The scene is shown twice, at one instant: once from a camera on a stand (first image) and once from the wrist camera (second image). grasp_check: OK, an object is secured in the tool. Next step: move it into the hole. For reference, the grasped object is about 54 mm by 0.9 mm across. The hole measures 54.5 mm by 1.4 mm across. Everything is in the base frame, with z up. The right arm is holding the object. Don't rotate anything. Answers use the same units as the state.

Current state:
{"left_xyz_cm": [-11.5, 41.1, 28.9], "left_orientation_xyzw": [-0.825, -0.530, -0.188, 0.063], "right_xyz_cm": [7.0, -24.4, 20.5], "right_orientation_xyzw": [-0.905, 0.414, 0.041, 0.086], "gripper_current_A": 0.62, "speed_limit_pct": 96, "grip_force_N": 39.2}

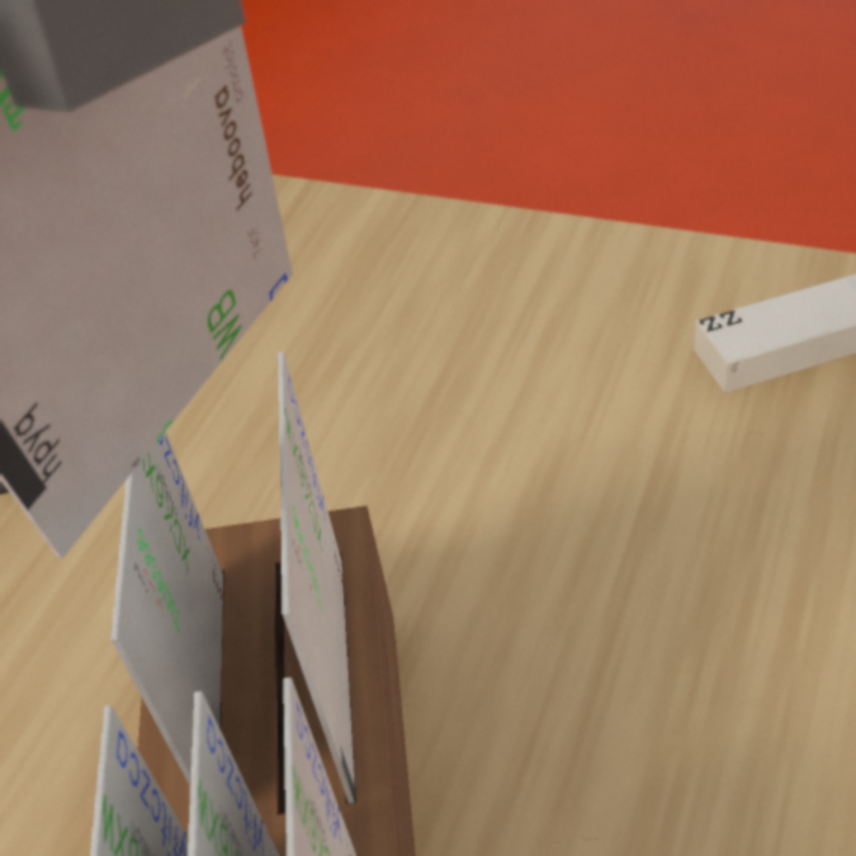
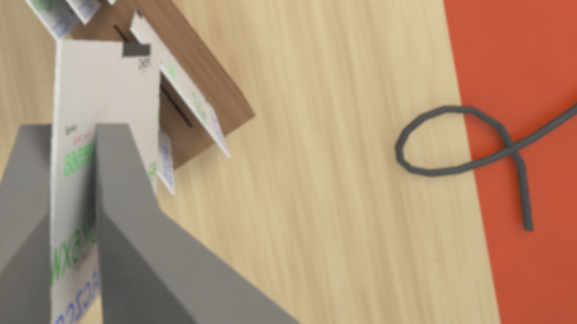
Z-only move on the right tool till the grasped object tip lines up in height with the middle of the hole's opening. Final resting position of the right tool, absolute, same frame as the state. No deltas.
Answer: [7.0, -24.4, 14.1]
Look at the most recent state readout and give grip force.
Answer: 39.2 N
